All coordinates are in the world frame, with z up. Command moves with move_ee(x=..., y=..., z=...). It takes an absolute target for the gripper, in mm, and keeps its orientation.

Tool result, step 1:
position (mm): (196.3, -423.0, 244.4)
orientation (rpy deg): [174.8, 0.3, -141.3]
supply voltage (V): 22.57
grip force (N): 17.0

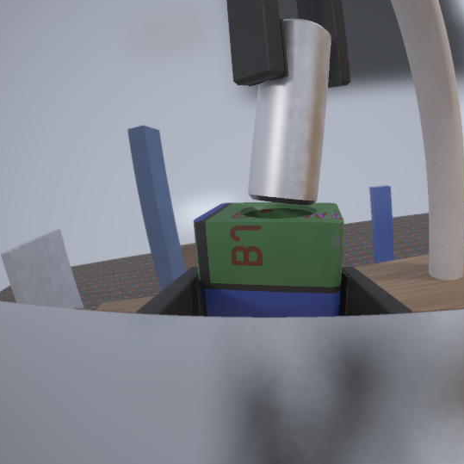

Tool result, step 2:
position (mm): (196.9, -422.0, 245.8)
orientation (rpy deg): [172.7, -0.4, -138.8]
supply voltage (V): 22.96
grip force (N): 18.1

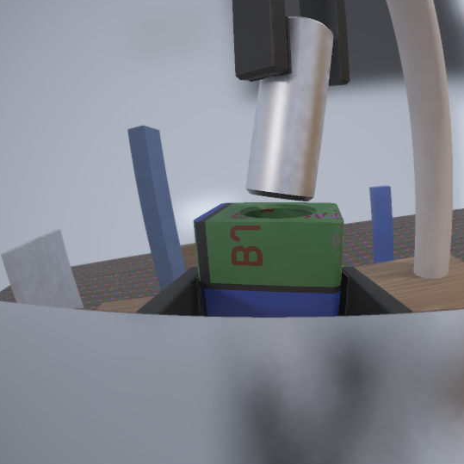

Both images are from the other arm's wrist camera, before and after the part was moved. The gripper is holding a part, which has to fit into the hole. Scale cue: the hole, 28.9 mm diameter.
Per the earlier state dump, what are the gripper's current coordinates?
(196.9, -422.0, 245.8)
